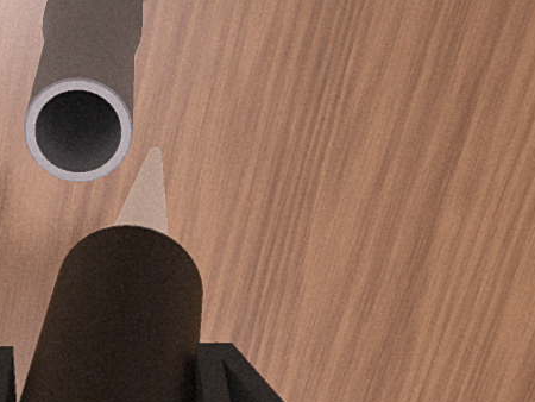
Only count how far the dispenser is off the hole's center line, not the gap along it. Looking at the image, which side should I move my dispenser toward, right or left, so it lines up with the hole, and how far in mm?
Left, 13.4 mm
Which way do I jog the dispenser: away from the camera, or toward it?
toward
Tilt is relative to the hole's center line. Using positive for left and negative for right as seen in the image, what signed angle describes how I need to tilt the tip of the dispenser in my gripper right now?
4°
